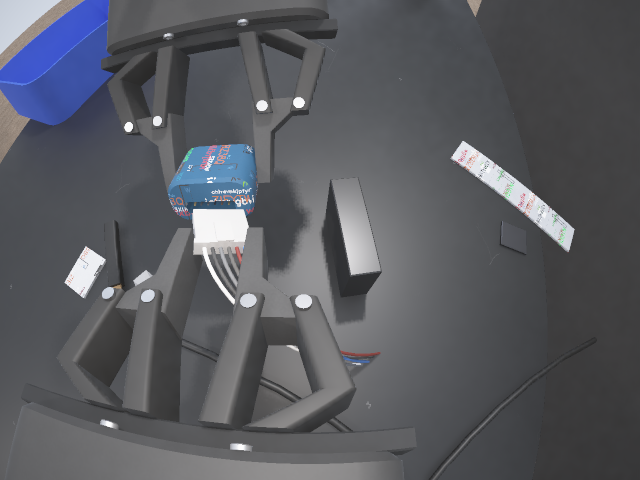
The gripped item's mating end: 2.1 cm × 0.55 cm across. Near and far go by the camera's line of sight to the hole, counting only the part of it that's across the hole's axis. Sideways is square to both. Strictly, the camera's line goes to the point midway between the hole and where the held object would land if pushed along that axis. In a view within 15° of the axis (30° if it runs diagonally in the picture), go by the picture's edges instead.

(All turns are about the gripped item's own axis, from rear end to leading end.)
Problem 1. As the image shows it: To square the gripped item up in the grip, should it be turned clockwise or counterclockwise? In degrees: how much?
Counterclockwise, 17°

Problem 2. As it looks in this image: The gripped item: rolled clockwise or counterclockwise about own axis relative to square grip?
Clockwise

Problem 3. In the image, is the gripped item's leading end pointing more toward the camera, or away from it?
Away

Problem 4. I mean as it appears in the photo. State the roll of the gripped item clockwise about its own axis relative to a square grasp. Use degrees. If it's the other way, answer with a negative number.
17
